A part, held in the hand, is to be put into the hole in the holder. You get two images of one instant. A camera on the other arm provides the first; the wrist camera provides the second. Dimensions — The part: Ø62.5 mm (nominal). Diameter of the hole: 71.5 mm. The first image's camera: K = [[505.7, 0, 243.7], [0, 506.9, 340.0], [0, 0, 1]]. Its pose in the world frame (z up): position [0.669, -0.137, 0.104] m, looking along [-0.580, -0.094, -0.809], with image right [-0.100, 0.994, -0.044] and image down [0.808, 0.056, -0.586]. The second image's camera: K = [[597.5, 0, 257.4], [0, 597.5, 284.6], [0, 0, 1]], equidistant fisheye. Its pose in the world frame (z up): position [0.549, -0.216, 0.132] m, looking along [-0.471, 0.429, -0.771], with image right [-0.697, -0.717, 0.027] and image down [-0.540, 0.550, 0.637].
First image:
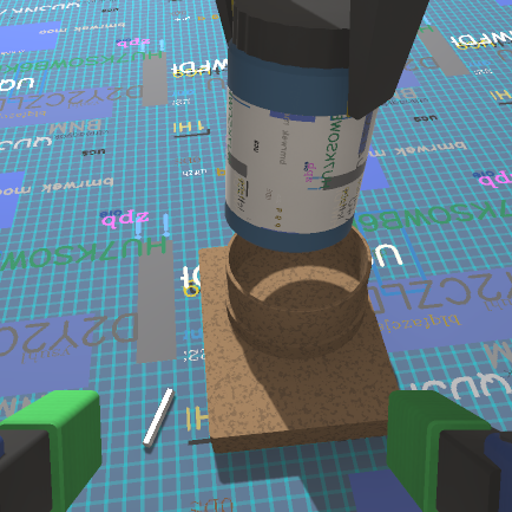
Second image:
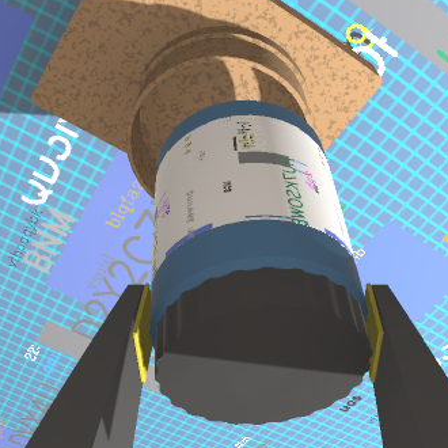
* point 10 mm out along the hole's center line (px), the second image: (219, 157)
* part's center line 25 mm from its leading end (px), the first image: (293, 170)
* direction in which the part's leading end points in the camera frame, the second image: [-0.09, -0.75, 0.65]
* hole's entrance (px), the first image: (297, 255)
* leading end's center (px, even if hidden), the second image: (241, 169)
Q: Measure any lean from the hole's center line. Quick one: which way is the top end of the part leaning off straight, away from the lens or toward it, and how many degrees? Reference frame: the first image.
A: Away from the lens, 9°
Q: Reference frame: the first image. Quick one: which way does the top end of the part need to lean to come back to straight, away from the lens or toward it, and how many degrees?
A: Toward the lens, 9°
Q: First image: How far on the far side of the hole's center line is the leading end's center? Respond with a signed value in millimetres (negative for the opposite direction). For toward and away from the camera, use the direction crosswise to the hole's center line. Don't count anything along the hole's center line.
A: +6
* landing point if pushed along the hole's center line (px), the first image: (286, 246)
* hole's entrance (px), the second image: (219, 146)
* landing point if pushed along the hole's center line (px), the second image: (241, 146)
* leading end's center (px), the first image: (287, 218)
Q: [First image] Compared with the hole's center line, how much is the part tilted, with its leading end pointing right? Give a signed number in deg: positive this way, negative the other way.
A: -4
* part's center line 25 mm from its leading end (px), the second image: (246, 214)
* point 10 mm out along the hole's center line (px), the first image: (298, 240)
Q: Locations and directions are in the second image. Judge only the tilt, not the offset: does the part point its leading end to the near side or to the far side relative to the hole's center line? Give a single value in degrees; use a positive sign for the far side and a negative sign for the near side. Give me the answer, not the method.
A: -9
